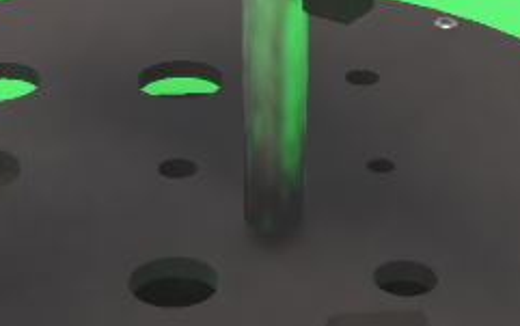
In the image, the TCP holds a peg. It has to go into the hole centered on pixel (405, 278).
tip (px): (273, 216)
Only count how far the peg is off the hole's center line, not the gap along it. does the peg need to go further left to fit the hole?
no
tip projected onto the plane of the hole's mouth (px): (273, 236)
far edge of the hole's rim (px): (404, 260)
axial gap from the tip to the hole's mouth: 3.6 mm
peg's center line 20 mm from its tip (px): (275, 100)
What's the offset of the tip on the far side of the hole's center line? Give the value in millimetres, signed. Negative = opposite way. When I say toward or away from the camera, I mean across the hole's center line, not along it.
10.4
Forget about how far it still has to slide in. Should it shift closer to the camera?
Yes
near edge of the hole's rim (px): (405, 296)
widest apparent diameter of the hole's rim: 65 px
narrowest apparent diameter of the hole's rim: 36 px
